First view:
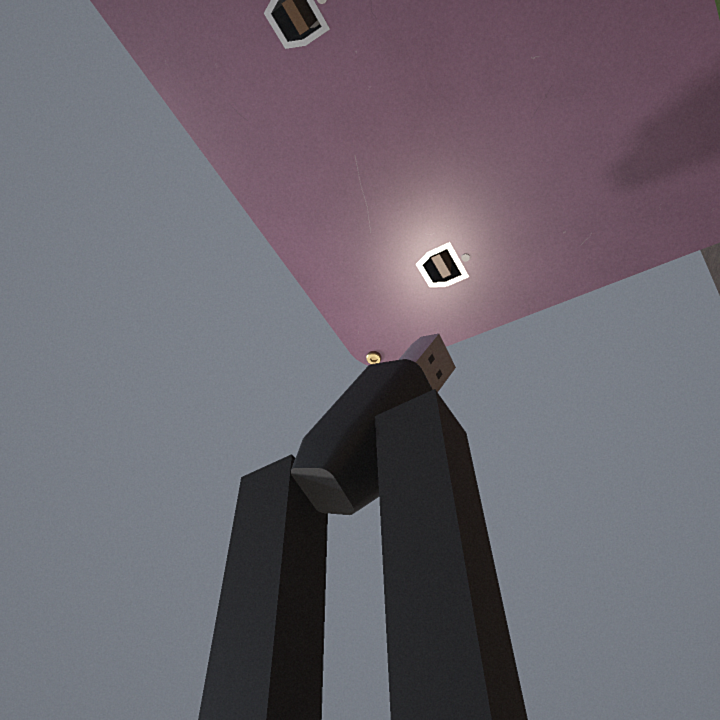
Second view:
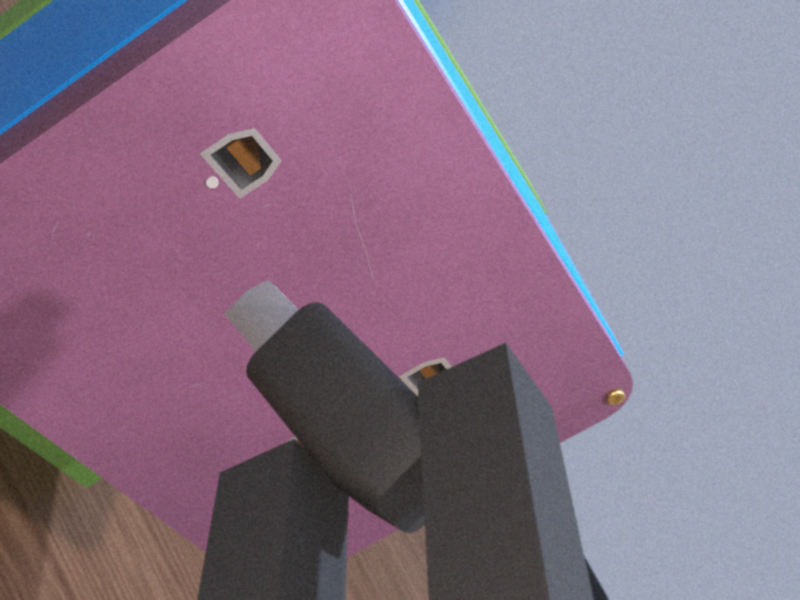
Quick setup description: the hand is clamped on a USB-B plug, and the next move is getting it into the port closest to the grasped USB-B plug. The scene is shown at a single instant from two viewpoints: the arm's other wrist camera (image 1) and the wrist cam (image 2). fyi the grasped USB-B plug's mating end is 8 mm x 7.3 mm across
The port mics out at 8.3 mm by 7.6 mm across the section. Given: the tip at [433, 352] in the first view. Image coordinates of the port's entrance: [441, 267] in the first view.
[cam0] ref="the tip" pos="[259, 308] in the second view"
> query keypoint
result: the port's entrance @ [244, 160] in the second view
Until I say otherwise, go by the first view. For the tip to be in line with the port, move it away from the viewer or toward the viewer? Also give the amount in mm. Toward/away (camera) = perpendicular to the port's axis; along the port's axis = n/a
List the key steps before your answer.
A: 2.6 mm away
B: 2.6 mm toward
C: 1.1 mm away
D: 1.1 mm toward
The first view: tip at [433, 352], port at [441, 267]
The second view: tip at [259, 308], port at [244, 160]
Let g be the gap along the axis, d the offset away from the first view's camera, and s the offset to the right in the first view
s ≈ -0.5 mm
In the first view it looks 16.5 mm out along the axis: 0.5 g + 0.87 d = 16.5
In the second view it looks 19.9 mm out along the axis: 0.47 g - 0.88 d + 0.05 s = 19.9
Solving: g = 37.5 mm, d = -2.6 mm
=> A
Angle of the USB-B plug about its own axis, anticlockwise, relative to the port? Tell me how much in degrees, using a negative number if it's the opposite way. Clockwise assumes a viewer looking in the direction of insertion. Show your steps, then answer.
Across its tip, its midline runs from [424, 335] to [441, 368]
Matched to the port, that would run from [424, 335] to [441, 368]
So it's rolled about 0°
=> 0
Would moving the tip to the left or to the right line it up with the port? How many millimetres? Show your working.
Tip at [433, 352], port at [441, 267]
Gap along the axis ≈ 37.3 mm
Pushed straight in, it lands at [439, 258]
Its miss has a component of 1.9 px to the left
Scale that way ≈ 4.11 px/mm
Offset = 1.9 / 4.11 = 0.5 mm
=> right, 0.5 mm
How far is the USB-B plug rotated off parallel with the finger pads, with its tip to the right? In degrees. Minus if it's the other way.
29
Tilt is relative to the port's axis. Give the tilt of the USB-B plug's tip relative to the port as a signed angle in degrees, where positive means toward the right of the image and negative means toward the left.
+24°
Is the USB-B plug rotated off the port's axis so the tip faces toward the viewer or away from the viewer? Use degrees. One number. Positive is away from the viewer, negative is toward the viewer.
-2
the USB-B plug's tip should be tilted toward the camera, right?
no
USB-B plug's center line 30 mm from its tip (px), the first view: [353, 452]
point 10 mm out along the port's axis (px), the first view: [439, 289]
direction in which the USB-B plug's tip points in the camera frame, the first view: [0.52, -0.56, 0.64]
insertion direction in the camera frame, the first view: [0.14, -0.62, 0.77]
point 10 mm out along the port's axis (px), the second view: [246, 191]
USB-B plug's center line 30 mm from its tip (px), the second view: [377, 438]
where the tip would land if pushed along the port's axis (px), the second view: [248, 173]
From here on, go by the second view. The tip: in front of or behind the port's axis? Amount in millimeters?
behind, 2.5 mm
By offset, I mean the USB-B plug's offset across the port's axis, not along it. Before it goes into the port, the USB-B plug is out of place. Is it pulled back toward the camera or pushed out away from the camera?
Pushed out
